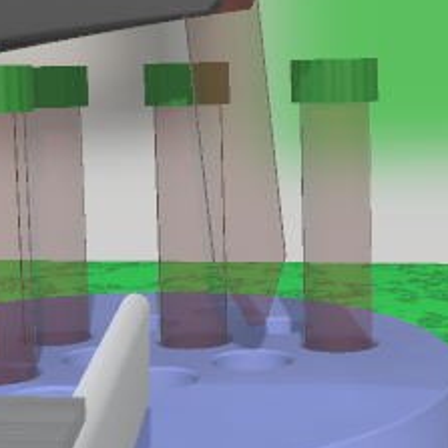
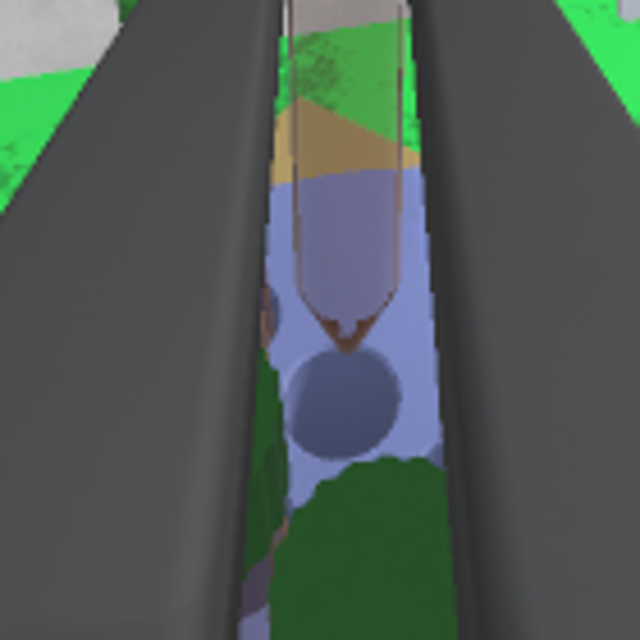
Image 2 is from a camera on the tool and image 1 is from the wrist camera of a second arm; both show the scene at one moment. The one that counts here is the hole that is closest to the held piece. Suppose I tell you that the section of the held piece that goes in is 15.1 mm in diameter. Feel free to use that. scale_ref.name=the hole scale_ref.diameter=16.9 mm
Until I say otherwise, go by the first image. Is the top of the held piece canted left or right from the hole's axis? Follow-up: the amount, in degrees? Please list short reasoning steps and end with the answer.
Tip at (256, 323)
50 mm back along its center line: (229, 83)
If it were straight, that would be at (251, 81)
The difference has a component of 21.2 px left
At about 4.97 px/mm, that's 21.2 / 4.97 = 4.3 mm
Its top leans asin(4.3 / 50) = 5° that way, so its tip points right
=> left, 5 deg
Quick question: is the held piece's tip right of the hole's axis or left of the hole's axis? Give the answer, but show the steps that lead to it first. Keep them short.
Tip at (256, 323), hole at (251, 359)
Gap along the axis ≈ 8.2 mm
Pushed straight in, it lands at (257, 362)
Its miss has a component of 5.9 px right
Scale that way ≈ 4.8 px/mm
Offset = 5.9 / 4.8 = 1.2 mm
=> right
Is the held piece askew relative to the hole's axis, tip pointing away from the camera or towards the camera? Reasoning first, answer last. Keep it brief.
If it were straight, the held piece would be seen about 77° from end-on
It's seen about 75° from end-on
Its top leans 77 - 75 = 2° towards the camera, so its tip points away from the camera
=> away
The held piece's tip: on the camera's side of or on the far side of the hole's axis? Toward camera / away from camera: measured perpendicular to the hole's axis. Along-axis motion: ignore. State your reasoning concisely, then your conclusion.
The first image: tip at (256, 323), hole at (251, 359)
The second image: tip at (347, 341), hole at (339, 398)
Let g be the gap along the axis, d the offset away from the first image's camera, and s the offset to the right in the first image
s ≈ 1.2 mm
In the first image it looks 7.4 mm out along the axis: 0.97 g + 0.25 d = 7.4
In the second image it looks 1.9 mm across the axis (right is positive): -0.97 d - 0.23 s = 1.9
Solving: g = 8.2 mm, d = -2.2 mm
=> camera's side
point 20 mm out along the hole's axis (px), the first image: (249, 265)
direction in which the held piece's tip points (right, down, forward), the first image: [0.11, 0.98, 0.14]
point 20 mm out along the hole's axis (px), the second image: (329, 288)
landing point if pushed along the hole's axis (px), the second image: (351, 384)
